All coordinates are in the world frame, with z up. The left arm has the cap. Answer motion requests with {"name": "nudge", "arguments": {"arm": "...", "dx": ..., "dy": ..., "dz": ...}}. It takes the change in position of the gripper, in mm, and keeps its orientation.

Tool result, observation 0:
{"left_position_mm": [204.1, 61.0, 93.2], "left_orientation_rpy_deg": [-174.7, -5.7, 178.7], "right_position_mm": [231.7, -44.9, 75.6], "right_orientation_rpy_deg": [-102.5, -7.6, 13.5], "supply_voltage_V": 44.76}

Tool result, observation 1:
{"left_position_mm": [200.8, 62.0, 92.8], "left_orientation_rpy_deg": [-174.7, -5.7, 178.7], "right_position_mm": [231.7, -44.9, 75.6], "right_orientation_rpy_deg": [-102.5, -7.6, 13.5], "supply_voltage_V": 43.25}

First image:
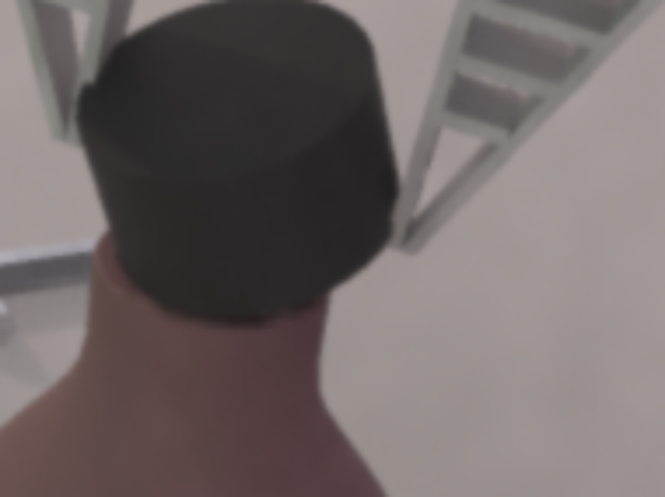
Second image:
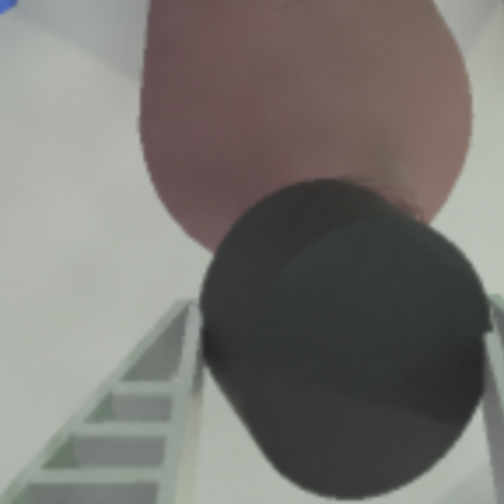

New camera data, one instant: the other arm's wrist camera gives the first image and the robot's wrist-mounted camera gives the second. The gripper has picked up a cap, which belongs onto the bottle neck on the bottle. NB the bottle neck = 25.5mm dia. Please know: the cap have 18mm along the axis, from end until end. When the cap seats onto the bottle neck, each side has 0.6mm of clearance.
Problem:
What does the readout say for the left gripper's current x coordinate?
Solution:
200.8 mm
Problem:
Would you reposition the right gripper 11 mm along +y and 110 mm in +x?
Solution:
{"name": "nudge", "arguments": {"arm": "right", "dx": 110.0, "dy": 11.0, "dz": 0.0}}
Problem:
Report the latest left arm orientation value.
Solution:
[-174.7, -5.7, 178.7]
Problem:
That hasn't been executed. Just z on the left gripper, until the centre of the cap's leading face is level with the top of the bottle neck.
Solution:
{"name": "nudge", "arguments": {"arm": "left", "dx": 0.0, "dy": 0.0, "dz": -5.6}}
